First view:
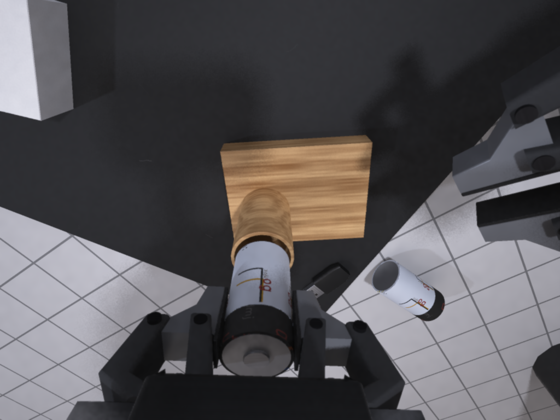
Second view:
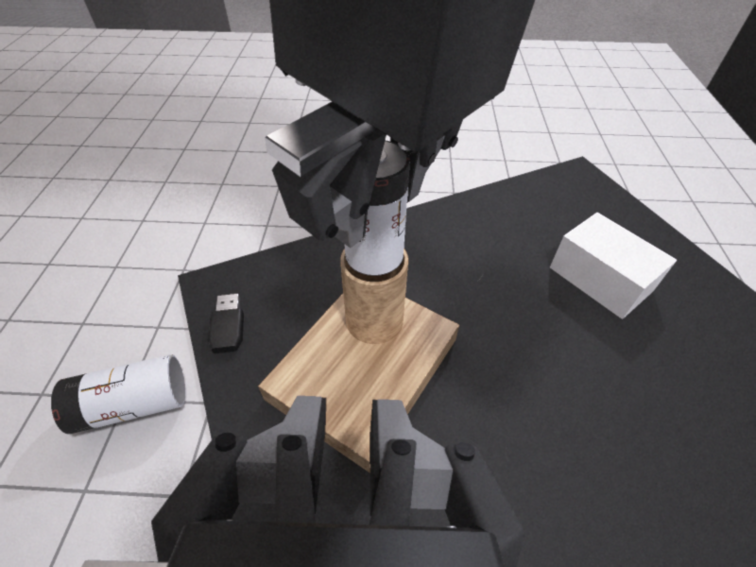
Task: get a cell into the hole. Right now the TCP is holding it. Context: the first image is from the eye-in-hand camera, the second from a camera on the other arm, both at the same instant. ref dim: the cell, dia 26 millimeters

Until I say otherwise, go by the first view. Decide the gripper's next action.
It's lined up and straight, so slide it straight in.
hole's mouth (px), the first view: (262, 258)
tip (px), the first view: (262, 262)
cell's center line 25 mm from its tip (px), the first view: (260, 302)
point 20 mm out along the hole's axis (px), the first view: (260, 287)
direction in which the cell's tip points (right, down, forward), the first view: [-0.01, -0.49, 0.87]
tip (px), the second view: (374, 253)
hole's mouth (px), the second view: (374, 258)
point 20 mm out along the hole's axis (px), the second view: (374, 226)
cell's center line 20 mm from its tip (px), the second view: (374, 220)
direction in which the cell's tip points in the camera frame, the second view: [-0.01, 0.64, 0.76]
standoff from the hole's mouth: 3.3 mm
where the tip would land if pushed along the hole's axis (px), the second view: (374, 258)
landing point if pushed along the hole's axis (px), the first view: (262, 258)
